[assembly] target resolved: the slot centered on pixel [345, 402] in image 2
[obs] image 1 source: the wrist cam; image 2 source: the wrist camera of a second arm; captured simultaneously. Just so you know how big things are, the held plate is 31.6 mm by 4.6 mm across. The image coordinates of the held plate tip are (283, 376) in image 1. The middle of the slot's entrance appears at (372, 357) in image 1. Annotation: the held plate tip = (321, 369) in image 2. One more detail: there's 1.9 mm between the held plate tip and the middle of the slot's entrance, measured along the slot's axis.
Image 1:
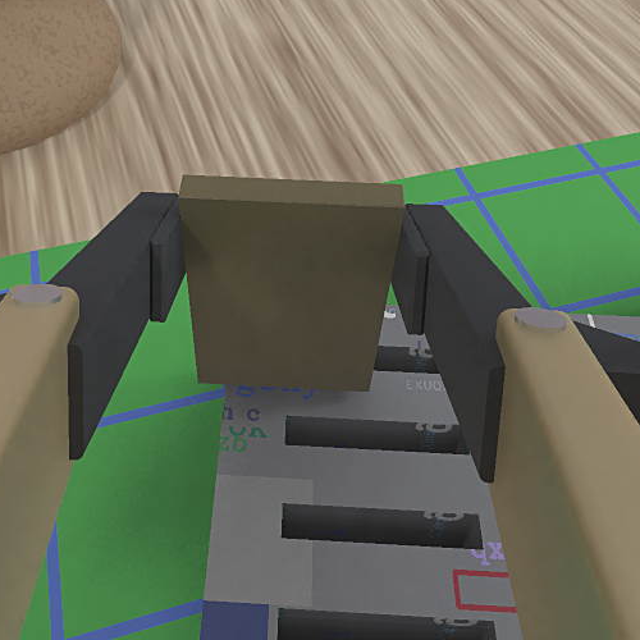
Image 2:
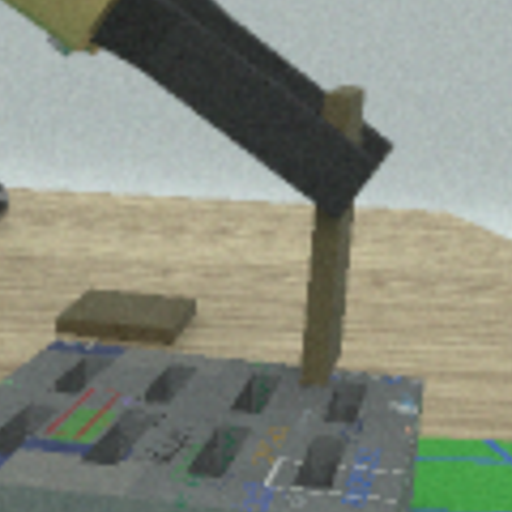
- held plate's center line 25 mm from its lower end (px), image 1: (287, 297)
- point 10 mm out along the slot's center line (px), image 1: (377, 328)
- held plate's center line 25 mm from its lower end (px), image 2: (333, 233)
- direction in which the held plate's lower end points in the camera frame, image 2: [-0.08, 0.97, 0.21]
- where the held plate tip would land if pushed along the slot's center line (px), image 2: (320, 379)
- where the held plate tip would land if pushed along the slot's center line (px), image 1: (283, 382)
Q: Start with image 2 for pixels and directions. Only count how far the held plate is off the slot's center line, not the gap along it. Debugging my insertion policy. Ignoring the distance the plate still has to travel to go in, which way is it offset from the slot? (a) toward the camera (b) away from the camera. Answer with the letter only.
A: b
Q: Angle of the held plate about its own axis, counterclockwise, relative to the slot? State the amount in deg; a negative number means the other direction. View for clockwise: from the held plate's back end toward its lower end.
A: 0
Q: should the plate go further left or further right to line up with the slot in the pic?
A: further right
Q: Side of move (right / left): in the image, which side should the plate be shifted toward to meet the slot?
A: Right
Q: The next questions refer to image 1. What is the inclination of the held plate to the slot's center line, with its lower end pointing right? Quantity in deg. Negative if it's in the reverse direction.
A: 0
